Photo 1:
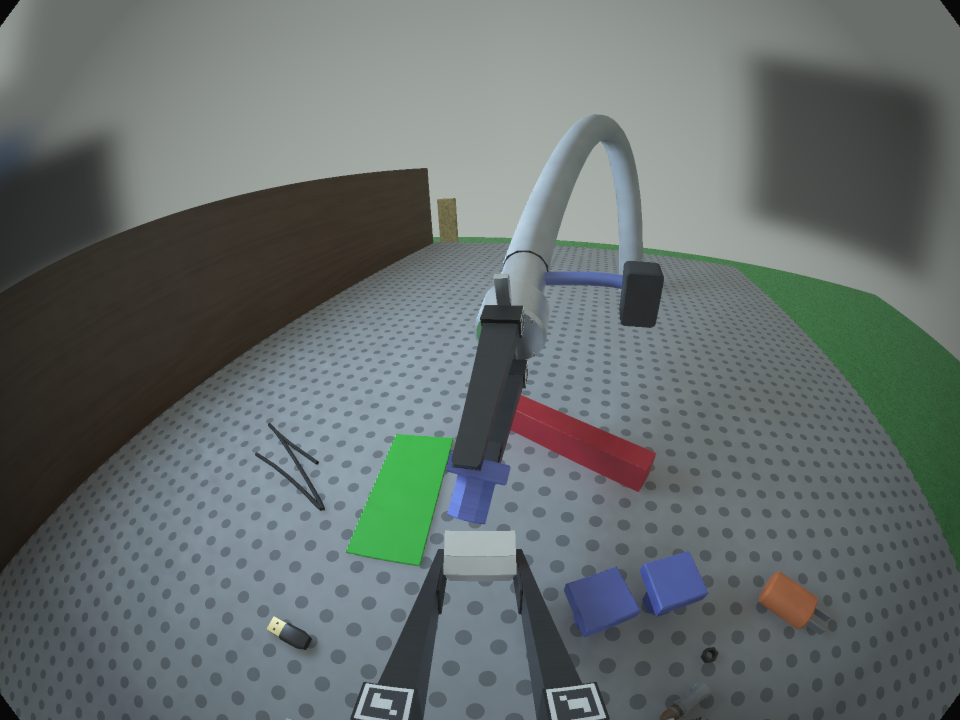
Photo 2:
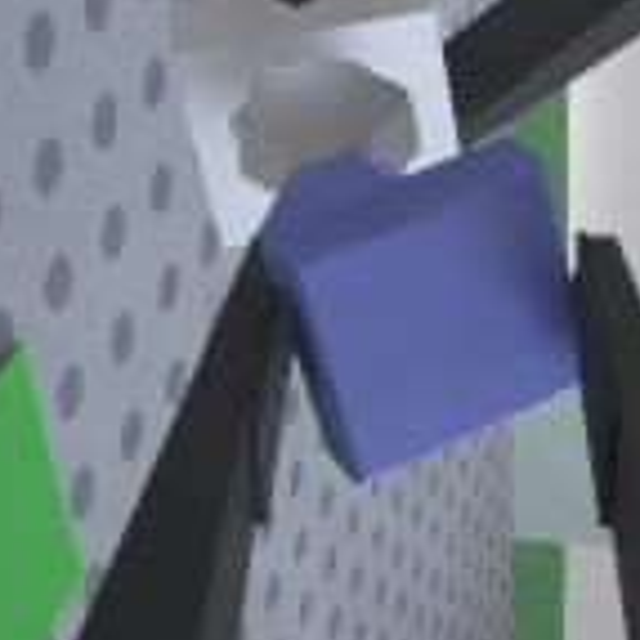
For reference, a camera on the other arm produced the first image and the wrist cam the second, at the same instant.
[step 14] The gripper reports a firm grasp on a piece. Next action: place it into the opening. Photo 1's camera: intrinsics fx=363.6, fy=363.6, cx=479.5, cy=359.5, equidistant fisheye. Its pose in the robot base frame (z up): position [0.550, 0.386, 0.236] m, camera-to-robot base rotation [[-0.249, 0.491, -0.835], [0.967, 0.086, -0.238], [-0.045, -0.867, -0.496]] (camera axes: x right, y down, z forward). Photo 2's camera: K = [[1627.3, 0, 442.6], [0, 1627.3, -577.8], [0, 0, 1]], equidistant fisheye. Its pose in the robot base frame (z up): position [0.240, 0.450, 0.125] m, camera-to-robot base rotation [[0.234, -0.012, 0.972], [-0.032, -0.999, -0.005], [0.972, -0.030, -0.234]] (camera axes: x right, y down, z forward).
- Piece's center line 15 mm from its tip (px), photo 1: (472, 494)
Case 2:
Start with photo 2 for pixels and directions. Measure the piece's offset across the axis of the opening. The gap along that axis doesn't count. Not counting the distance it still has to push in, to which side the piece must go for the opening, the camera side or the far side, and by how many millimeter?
To the camera side, 7.7 mm.
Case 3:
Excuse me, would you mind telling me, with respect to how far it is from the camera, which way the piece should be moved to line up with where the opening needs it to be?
Nearer the camera
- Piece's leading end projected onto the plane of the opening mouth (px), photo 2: (332, 176)
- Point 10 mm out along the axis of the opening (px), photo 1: (480, 521)
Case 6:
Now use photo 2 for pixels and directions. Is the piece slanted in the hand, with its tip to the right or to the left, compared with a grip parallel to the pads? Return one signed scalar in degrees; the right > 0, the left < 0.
-25
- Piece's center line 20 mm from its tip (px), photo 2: (398, 280)
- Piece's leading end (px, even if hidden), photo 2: (339, 226)
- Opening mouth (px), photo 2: (324, 135)
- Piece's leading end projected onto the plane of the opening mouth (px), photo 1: (466, 537)
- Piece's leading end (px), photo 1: (466, 519)
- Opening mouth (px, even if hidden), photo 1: (480, 537)
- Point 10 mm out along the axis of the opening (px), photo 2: (330, 179)
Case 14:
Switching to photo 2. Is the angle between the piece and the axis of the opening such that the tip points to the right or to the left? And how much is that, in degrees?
19 degrees left
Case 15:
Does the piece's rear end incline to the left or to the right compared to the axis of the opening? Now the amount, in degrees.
19 degrees right
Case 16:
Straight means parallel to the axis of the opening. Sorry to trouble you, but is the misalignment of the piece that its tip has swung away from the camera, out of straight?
Yes
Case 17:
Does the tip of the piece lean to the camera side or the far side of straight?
It leans to the far side, by 16°.
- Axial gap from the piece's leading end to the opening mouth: 11.4 mm
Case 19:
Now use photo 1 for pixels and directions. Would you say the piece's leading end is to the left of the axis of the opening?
Yes
